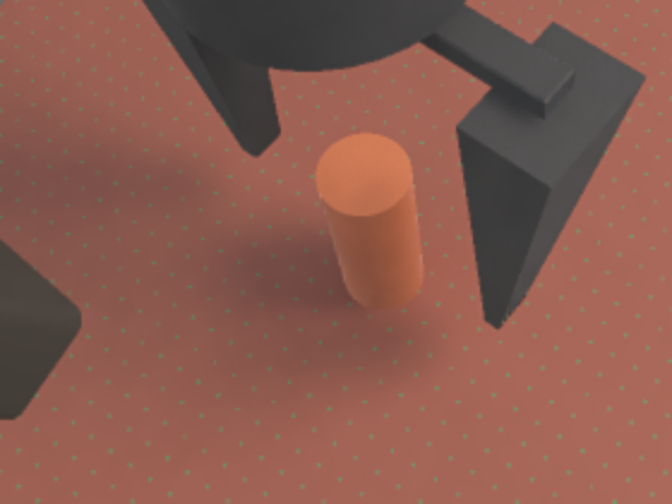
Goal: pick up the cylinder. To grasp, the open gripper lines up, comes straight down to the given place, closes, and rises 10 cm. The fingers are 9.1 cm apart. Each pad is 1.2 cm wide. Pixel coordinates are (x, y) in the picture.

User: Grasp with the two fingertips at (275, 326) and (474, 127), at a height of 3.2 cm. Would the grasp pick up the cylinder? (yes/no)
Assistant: yes
